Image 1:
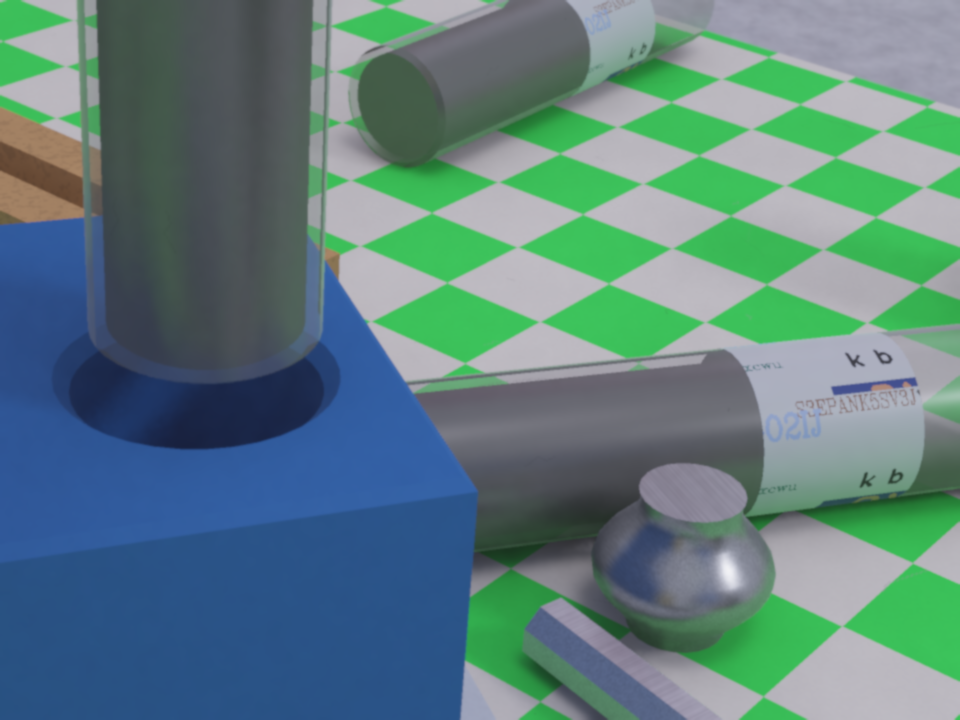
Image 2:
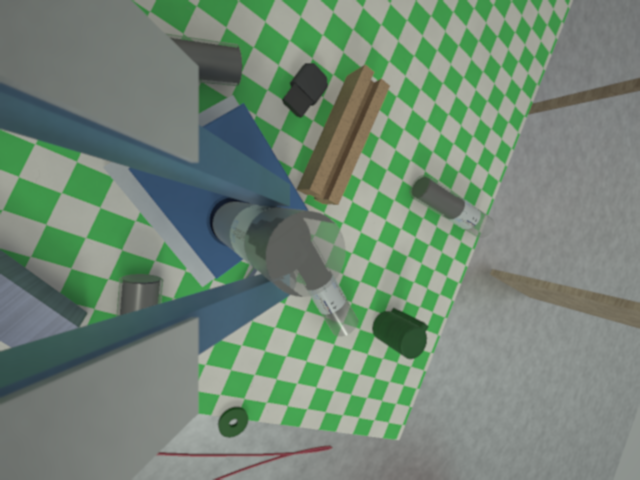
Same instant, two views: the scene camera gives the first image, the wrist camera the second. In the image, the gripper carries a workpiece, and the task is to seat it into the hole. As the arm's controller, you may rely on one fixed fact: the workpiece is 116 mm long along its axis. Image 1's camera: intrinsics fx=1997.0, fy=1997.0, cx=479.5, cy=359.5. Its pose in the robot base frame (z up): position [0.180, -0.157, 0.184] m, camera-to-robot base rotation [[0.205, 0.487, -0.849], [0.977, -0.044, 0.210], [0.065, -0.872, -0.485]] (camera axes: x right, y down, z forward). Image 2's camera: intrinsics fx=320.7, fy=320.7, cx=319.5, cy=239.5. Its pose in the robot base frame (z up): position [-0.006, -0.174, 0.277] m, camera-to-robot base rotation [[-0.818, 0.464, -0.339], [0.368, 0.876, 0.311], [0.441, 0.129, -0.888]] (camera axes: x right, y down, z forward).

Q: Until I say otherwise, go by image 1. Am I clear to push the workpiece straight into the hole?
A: Yes. It's lined up and straight, so guide it straight in.

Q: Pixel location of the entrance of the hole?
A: (197, 374)

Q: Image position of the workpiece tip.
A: (206, 331)

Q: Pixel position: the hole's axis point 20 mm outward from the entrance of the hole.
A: (196, 228)

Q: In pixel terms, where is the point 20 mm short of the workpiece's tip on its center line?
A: (205, 182)

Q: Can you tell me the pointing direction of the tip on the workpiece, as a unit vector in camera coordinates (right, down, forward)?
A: [-0.07, 0.87, 0.49]

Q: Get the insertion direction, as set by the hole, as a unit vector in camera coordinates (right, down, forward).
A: [-0.06, 0.87, 0.48]

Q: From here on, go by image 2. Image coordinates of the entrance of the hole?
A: (234, 221)

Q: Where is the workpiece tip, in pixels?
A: (235, 223)

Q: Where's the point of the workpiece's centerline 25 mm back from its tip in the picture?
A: (244, 227)

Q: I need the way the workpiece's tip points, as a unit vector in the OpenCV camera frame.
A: [-0.44, -0.13, 0.89]

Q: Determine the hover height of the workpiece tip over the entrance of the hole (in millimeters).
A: 6.6

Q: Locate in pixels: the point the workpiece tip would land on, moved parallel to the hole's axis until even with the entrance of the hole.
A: (233, 223)

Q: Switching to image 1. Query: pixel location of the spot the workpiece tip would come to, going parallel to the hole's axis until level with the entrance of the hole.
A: (206, 378)
